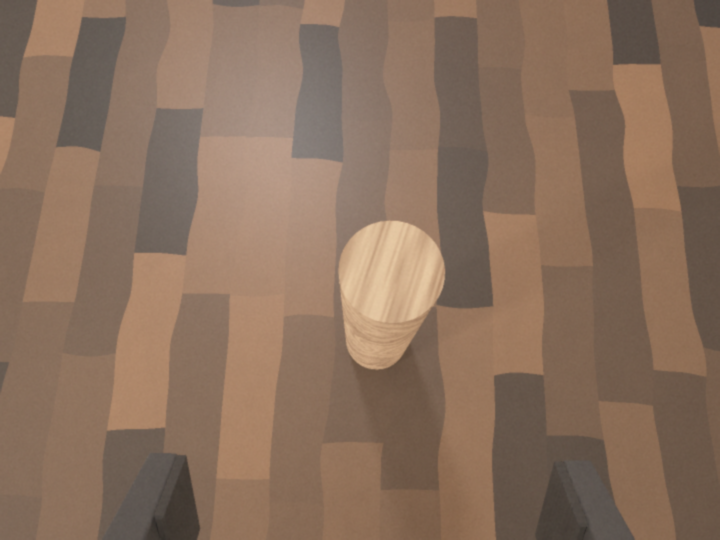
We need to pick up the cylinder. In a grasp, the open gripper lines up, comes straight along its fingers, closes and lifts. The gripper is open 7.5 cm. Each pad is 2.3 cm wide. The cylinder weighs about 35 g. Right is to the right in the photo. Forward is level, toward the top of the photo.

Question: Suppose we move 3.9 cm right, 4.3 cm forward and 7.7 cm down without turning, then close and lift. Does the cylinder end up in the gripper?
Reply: No.
